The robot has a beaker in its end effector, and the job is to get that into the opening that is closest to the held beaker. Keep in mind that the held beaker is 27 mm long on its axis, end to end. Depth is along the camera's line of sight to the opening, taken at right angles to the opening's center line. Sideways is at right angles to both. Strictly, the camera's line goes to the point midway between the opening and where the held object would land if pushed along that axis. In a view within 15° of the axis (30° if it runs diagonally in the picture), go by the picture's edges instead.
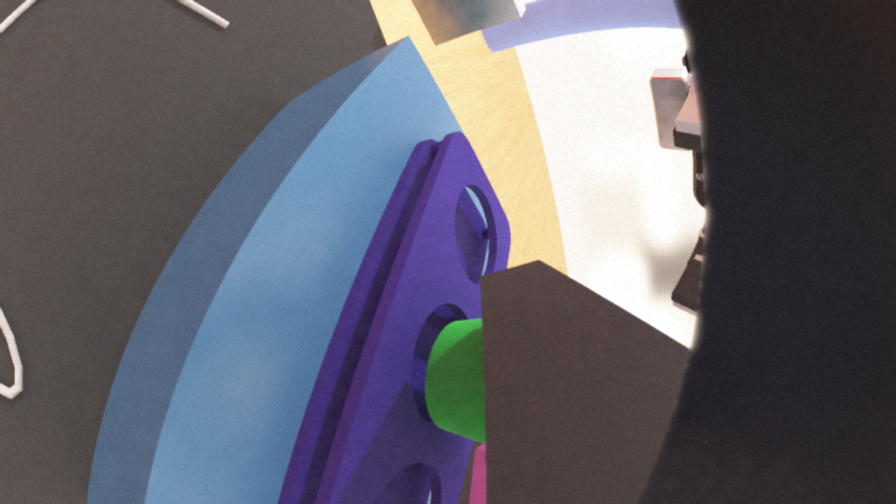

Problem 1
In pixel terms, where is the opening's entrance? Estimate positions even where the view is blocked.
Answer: (448, 364)
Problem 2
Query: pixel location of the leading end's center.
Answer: (455, 375)
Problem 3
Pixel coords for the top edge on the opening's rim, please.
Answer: (455, 304)
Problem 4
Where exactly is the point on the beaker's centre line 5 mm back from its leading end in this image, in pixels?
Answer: (472, 377)
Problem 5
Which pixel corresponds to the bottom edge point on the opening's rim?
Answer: (440, 425)
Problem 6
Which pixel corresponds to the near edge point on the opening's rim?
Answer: (412, 359)
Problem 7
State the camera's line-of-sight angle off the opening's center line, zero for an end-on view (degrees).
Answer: 61°
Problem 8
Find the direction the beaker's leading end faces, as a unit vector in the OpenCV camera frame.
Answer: [-0.87, 0.07, 0.49]
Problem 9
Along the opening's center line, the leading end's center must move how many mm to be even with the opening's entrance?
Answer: 2.7 mm
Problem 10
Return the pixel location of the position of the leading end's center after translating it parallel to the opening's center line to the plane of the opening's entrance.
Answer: (447, 374)
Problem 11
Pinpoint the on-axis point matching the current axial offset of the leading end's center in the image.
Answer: (456, 365)
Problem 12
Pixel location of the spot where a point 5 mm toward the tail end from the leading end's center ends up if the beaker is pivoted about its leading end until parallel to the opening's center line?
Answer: (472, 377)
